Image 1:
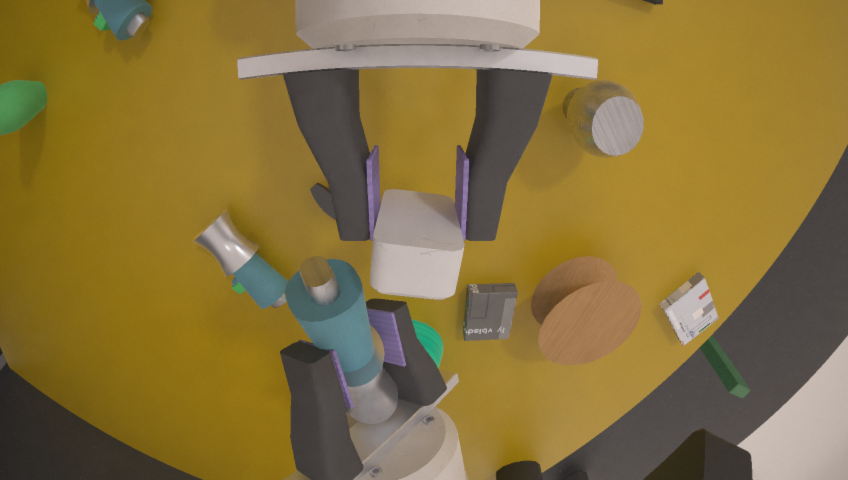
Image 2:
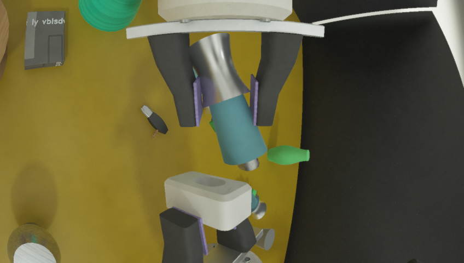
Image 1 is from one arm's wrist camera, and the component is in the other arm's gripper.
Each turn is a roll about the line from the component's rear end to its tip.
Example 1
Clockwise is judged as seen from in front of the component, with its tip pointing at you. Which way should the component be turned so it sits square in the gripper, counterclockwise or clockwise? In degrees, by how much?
25.8 deg counterclockwise
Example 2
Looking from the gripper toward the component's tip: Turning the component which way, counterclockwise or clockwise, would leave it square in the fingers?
clockwise
